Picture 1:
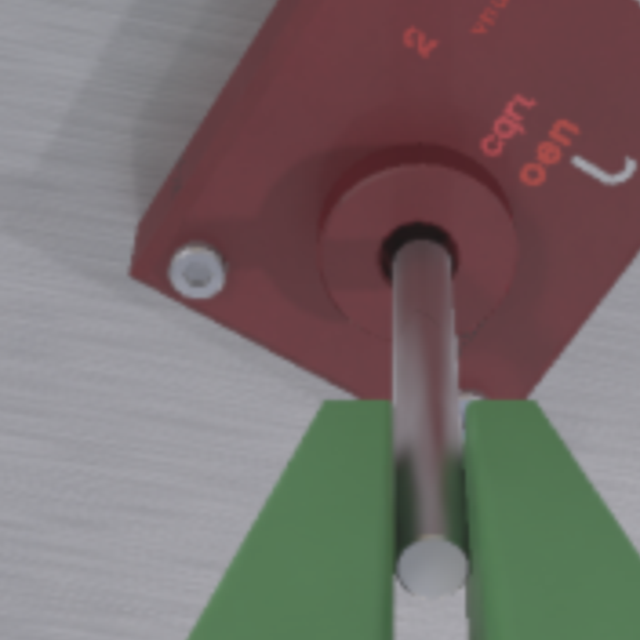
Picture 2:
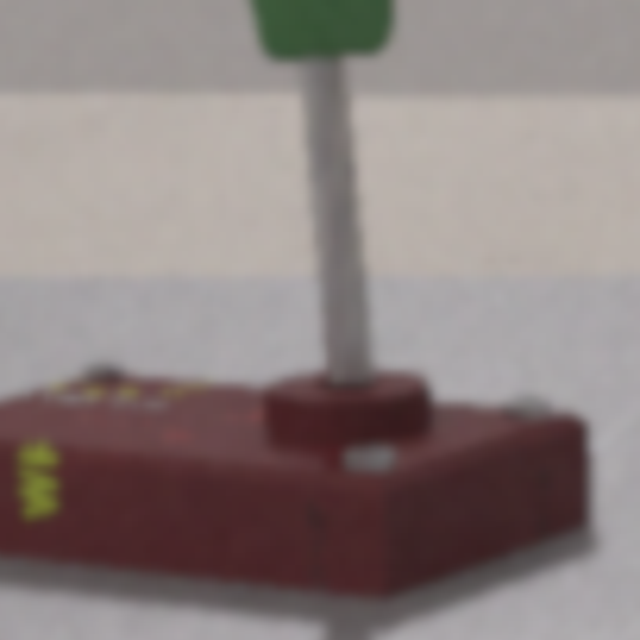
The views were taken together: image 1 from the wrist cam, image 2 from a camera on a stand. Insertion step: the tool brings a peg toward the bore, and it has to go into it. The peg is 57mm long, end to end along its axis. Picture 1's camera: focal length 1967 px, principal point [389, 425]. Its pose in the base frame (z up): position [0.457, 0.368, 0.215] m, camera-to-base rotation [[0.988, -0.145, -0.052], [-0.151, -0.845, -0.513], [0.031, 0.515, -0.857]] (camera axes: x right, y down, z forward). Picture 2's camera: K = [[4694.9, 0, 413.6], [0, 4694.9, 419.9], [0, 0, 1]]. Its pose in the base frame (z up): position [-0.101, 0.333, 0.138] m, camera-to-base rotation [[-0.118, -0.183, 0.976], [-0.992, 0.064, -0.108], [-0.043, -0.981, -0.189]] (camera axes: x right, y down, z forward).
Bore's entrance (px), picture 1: [418, 258]
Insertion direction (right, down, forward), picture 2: [0.04, 0.98, 0.19]
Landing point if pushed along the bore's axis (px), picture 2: [352, 382]
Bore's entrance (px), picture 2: [347, 383]
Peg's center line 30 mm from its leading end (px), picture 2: [328, 134]
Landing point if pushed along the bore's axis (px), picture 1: [421, 264]
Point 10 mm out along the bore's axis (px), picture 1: [422, 304]
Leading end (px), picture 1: [421, 265]
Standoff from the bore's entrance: 0.3 mm
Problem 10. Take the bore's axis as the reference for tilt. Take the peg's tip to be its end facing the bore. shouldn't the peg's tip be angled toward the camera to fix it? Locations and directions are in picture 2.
yes
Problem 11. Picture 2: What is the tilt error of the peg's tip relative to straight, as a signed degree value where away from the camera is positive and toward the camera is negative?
+2°
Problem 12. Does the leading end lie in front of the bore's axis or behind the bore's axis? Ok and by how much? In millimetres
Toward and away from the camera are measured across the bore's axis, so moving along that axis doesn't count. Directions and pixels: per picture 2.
Behind, 0.3 mm
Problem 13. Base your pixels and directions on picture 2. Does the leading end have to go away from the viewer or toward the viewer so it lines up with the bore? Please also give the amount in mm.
Toward, 0.3 mm
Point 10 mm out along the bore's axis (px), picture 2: [343, 301]
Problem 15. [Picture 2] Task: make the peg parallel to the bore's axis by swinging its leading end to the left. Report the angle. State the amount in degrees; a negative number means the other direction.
3
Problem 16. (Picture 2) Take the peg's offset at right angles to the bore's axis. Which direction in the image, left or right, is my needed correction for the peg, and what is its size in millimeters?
Left, 0.6 mm
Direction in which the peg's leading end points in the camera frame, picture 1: [0.00, -0.48, 0.88]
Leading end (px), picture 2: [352, 380]
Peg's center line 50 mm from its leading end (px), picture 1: [431, 522]
